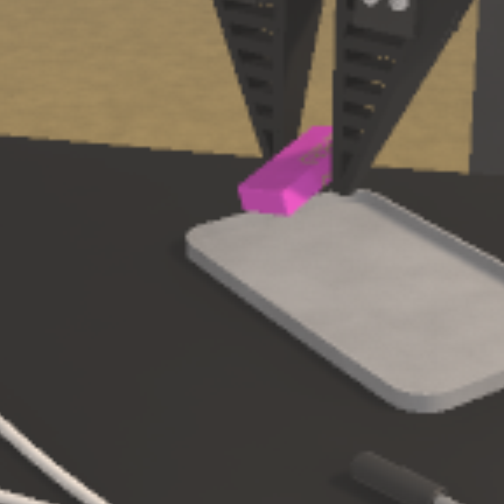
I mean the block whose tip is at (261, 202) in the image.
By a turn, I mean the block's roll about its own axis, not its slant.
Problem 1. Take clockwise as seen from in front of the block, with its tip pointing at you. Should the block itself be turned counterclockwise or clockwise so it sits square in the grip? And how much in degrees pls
clockwise, 10°

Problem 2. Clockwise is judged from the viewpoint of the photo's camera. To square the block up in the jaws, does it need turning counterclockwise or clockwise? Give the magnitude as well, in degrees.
clockwise, 10°

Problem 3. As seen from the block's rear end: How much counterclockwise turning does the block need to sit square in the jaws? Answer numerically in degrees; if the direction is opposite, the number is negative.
10
